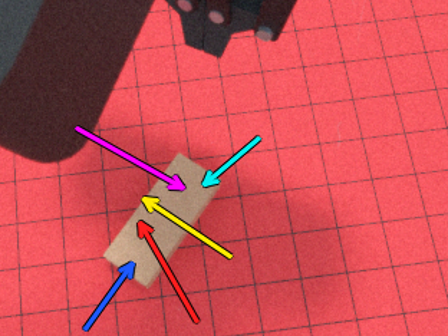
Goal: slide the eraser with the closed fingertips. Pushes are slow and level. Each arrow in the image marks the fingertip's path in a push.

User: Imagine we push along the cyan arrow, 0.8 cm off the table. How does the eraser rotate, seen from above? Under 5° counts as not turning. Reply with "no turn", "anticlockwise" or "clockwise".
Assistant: no turn
